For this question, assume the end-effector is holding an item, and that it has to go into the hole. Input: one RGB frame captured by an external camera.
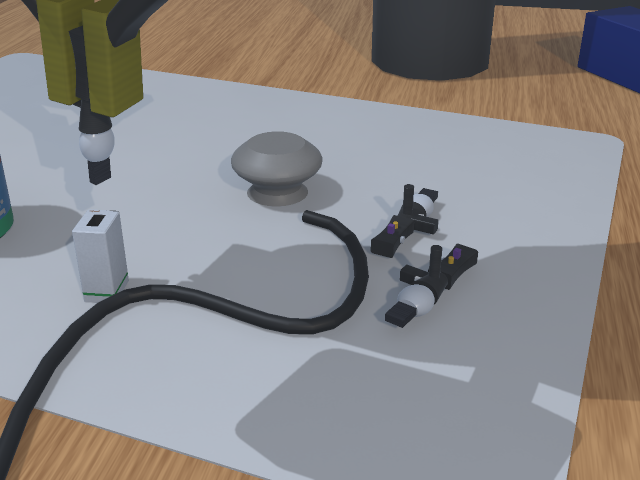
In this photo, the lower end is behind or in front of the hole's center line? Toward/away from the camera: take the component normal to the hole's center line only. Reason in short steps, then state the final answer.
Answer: Lower end at [100, 180], hole at [96, 220]
Gap along the axis ≈ 13.2 mm
Pushed straight in, it lands at [105, 216]
Its miss has a component of 2.9 px away from the viewer
Scale that way ≈ 1.43 px/mm
Offset = 2.9 / 1.43 = 2.0 mm
Answer: Behind
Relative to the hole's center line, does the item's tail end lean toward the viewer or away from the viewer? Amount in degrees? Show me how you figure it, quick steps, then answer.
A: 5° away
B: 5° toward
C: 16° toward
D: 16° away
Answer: If it were straight, the item would be seen about 65° from end-on
It's seen about 60° from end-on
Its tail end leans 65 - 60 = 5° toward the viewer, so its lower end points away from the viewer
Answer: B
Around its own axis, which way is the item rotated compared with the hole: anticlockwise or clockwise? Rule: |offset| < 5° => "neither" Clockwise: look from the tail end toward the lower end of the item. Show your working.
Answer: Across its lower end, its midline runs from [92, 184] to [108, 176]
Matched to the hole, that would run from [97, 185] to [103, 175]
So it's rolled about 28° clockwise
Answer: Clockwise
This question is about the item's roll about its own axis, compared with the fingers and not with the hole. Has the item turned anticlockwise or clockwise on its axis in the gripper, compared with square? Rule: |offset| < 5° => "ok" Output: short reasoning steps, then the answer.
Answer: Across its lower end, its midline runs from [92, 184] to [108, 176]
Square in the fingers, that would run from [94, 184] to [106, 175]
So it's rolled about 10° clockwise
Answer: Clockwise
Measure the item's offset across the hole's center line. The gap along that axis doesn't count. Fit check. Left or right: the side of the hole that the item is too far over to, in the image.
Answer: Right
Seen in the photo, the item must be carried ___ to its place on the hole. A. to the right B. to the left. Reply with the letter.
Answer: B
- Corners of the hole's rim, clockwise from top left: [94, 214], [105, 215], [97, 226], [86, 225]
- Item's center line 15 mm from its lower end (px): [96, 138]
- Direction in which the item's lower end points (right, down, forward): [-0.07, 0.83, 0.55]
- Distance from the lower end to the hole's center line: 3.9 mm
